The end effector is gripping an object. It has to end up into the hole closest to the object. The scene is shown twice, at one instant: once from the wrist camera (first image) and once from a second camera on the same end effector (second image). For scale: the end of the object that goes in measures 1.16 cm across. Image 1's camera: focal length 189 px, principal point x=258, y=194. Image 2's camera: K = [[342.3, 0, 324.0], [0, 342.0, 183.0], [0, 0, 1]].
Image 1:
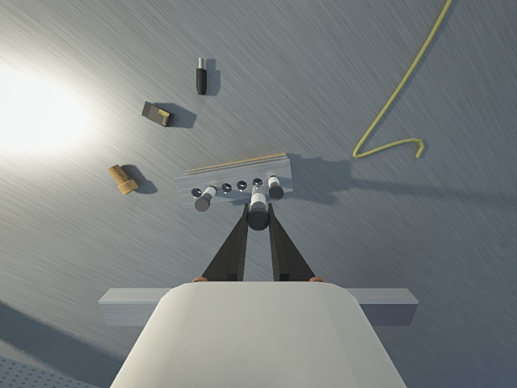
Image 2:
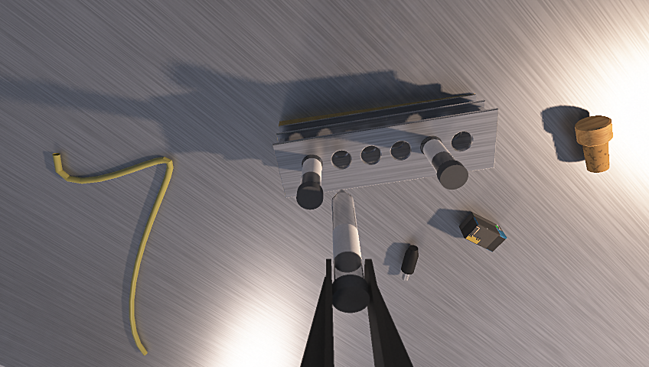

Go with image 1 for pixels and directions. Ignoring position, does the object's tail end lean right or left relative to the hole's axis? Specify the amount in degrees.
0°
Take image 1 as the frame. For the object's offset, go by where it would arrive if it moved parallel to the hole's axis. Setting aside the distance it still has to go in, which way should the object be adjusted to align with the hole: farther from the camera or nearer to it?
Farther
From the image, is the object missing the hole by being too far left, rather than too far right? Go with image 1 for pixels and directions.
No
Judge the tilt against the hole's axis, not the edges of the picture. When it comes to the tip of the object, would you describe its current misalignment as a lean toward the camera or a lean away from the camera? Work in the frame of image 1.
Away
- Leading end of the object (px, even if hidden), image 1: x=258, y=186
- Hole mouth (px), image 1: x=257, y=183
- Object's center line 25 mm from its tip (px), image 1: x=258, y=195
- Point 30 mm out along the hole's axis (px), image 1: x=257, y=192
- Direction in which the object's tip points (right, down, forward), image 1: [0.00, -0.32, 0.95]
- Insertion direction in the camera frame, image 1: [0.00, -0.36, 0.93]
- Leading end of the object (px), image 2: x=341, y=191
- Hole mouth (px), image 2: x=341, y=159
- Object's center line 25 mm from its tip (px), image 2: x=343, y=218
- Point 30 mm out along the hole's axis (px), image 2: x=343, y=182
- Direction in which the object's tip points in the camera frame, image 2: [0.00, -0.51, 0.86]
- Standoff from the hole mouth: 30 mm
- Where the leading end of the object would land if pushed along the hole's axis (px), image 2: x=339, y=168
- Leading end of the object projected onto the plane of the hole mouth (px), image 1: x=258, y=178
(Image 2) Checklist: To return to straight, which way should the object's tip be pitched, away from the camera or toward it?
The tip should be pitched 2° away from the camera.
